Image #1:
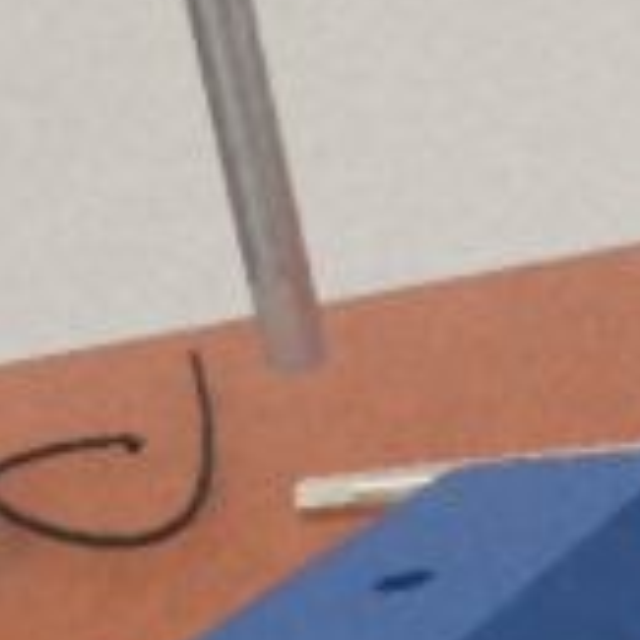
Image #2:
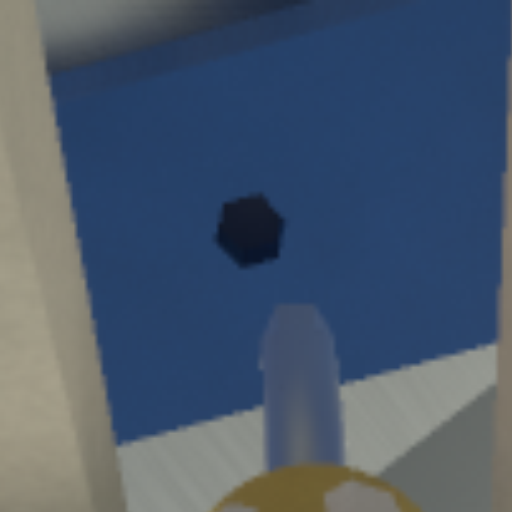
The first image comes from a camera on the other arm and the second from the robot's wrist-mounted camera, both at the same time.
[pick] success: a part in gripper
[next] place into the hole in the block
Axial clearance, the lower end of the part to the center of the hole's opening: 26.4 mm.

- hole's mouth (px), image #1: (403, 581)
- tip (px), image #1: (298, 364)
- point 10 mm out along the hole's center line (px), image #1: (385, 496)
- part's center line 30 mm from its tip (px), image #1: (238, 90)
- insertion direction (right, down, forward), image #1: [0.17, 0.96, 0.22]
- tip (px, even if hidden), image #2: (297, 335)
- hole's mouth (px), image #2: (250, 231)
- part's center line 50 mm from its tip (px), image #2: (308, 486)
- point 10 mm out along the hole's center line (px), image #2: (250, 252)
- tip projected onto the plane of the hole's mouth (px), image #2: (292, 274)
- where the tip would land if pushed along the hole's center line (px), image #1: (348, 593)

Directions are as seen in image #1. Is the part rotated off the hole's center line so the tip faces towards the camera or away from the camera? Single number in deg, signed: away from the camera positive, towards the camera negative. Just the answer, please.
0

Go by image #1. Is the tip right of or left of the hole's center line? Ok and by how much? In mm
left, 6.2 mm

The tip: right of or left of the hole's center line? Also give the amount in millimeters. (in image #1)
left, 6.2 mm
